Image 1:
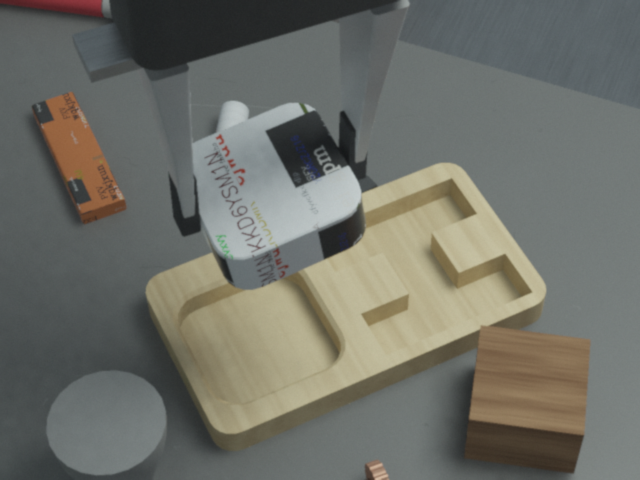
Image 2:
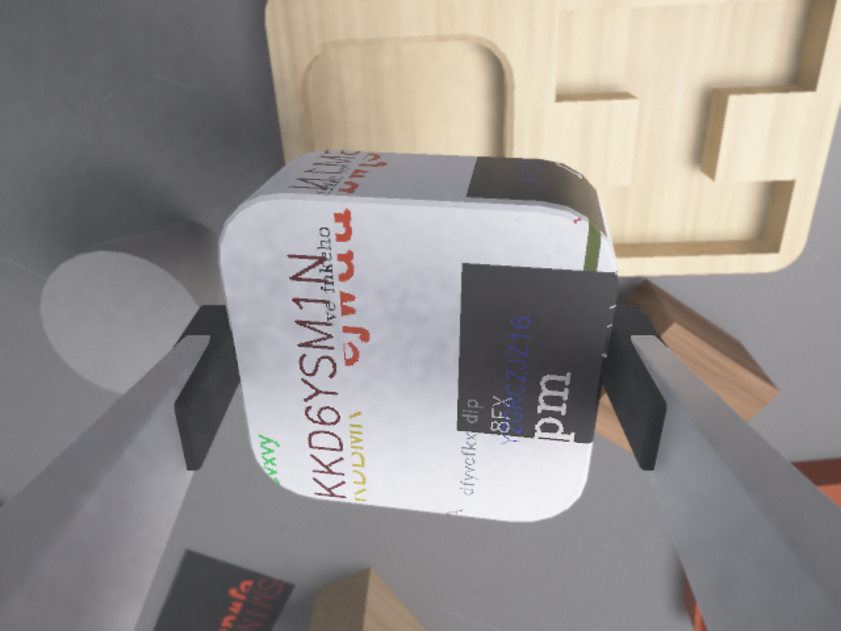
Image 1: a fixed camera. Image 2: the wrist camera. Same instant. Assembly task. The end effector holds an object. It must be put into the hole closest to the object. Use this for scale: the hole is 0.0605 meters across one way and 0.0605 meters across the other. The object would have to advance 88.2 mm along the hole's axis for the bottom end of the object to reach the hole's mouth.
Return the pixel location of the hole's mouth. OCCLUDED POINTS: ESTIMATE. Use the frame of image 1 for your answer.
(258, 329)

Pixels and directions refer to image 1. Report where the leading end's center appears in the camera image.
(276, 211)

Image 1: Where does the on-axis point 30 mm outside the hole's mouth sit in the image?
(254, 290)

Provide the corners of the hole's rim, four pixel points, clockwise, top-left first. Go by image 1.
(168, 304), (291, 255), (350, 355), (223, 410)

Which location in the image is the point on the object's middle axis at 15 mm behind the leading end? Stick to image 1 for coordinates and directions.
(270, 190)

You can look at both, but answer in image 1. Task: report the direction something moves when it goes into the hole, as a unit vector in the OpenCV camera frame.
[0.02, 0.60, 0.80]

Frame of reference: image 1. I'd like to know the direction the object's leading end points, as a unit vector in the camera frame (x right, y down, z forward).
[0.12, 0.53, 0.84]

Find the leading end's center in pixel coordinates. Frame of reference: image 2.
(431, 307)

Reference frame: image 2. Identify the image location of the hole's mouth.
(406, 151)

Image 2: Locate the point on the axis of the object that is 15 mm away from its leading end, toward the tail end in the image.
(418, 350)

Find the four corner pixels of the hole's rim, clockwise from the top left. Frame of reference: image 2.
(294, 49), (508, 39), (505, 242), (319, 247)

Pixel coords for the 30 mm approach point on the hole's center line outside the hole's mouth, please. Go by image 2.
(400, 179)

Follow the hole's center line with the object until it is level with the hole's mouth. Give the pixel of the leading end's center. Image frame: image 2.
(436, 177)

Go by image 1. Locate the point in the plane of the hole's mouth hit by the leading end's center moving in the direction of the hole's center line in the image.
(284, 335)

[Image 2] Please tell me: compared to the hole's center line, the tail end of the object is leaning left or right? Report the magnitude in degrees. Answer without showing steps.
7° left

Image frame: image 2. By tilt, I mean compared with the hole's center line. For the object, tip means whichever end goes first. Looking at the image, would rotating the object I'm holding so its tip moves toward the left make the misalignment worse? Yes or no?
No

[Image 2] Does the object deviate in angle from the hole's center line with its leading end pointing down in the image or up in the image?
up

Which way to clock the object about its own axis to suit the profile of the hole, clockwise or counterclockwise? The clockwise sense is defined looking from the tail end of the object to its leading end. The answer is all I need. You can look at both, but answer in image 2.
counterclockwise

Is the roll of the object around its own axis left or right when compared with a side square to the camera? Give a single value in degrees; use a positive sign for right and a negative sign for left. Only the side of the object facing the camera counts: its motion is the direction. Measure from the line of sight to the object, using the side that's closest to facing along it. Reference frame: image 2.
-14

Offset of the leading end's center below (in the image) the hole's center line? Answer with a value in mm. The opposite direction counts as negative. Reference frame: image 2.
7.7

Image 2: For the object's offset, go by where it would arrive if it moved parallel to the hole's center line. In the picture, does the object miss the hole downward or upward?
It misses downward in the picture.

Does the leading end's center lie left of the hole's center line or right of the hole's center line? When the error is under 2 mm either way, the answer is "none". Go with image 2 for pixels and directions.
right
